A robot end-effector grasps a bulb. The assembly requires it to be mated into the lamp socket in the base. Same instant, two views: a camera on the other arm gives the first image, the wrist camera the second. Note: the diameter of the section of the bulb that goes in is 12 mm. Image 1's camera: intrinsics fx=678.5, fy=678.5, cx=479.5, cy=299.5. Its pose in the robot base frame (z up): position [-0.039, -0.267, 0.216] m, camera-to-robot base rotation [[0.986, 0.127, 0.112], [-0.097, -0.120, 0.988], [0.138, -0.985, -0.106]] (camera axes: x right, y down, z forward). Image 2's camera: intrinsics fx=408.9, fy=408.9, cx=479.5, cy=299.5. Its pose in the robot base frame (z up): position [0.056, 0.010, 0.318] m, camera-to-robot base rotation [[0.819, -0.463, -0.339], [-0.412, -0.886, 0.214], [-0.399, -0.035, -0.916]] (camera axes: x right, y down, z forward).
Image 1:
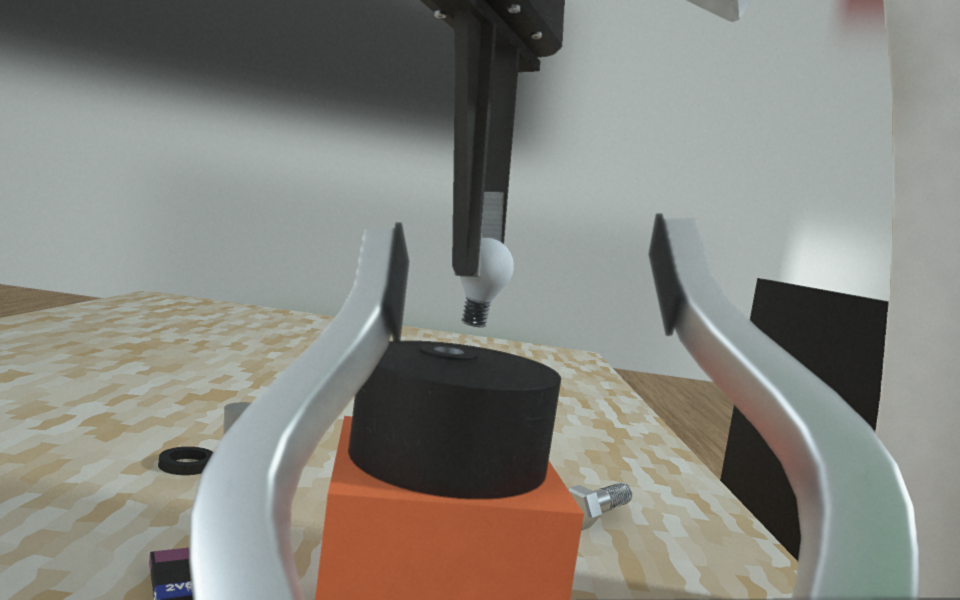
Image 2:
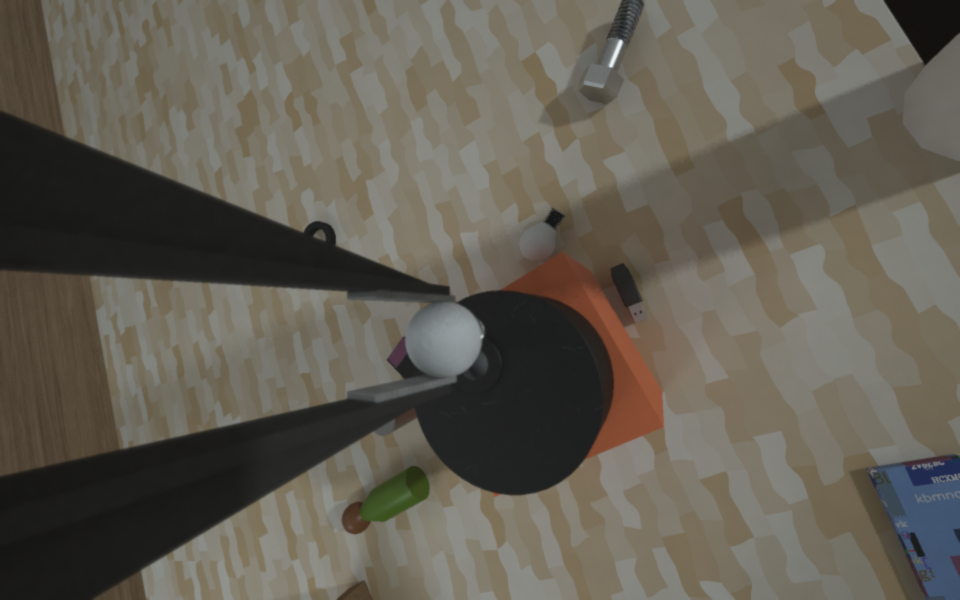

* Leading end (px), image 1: (473, 323)
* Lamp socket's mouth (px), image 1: (449, 350)
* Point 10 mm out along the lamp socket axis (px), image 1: (452, 327)
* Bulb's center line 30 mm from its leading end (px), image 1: (486, 259)
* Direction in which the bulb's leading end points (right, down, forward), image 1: [-0.20, 0.96, 0.19]
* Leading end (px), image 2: (471, 331)
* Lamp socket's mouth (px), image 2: (473, 364)
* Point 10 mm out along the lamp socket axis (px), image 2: (463, 366)
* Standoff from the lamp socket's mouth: 1.14 cm
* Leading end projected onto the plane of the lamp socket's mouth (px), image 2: (482, 330)
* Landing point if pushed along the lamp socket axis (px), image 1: (469, 348)
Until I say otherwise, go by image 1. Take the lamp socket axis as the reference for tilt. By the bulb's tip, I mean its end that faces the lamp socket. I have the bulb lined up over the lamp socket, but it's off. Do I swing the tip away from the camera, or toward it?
Toward the camera.
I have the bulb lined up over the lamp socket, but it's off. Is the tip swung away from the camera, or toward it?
Away from the camera.
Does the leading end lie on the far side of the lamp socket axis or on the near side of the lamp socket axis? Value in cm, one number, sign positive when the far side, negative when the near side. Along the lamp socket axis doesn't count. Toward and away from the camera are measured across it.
1.16
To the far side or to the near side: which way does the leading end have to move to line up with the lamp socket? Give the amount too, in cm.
Near side, 1.16 cm
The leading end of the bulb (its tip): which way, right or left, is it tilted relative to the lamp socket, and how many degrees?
Left, 4°
